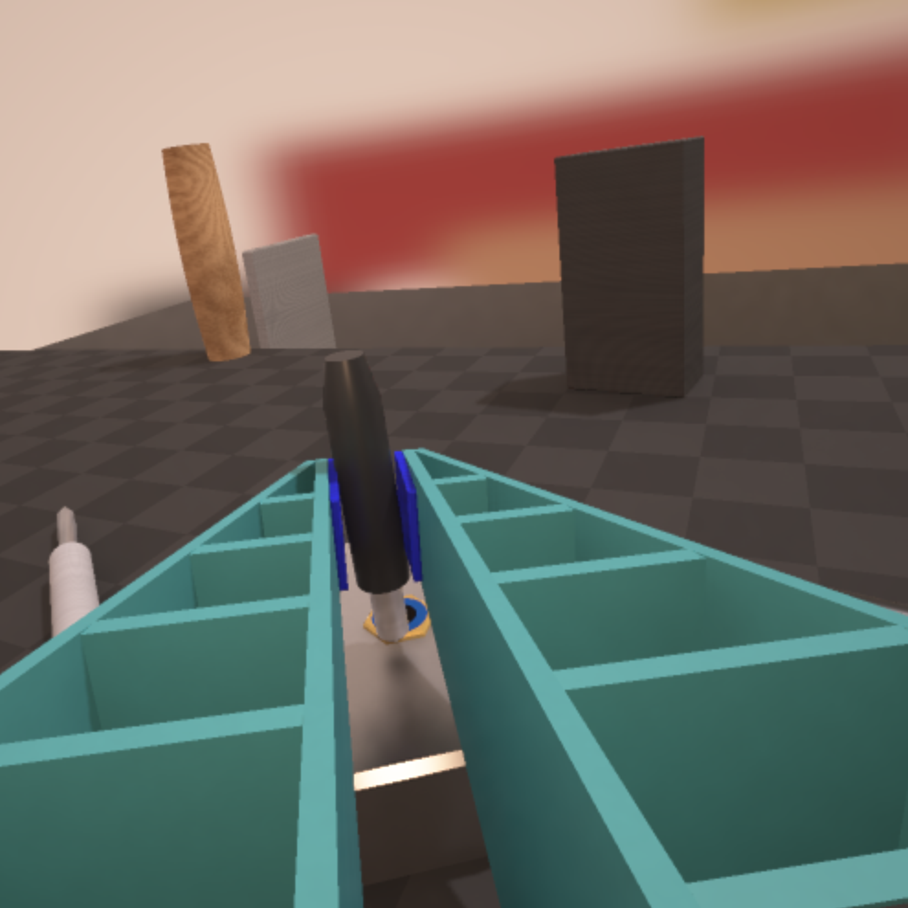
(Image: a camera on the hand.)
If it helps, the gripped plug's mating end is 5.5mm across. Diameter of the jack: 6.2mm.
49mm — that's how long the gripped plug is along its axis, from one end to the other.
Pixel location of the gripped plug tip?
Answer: (393, 634)
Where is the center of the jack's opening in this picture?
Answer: (399, 615)
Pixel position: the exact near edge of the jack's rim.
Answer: (401, 625)
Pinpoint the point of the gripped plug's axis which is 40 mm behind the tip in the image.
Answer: (353, 410)
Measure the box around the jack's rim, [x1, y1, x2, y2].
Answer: [382, 604, 416, 626]
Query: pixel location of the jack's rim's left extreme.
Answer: (382, 617)
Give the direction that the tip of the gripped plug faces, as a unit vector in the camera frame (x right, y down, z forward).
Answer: [0.15, 0.94, 0.30]
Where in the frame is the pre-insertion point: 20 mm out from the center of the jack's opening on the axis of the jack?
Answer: (384, 514)
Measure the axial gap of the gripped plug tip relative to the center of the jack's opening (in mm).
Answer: 1.4 mm
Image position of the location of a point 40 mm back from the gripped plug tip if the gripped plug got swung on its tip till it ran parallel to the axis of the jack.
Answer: (358, 410)
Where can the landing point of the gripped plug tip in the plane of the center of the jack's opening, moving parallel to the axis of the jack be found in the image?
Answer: (394, 641)
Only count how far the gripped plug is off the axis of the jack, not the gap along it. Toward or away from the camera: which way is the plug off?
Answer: Toward the camera
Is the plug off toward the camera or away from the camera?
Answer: toward the camera
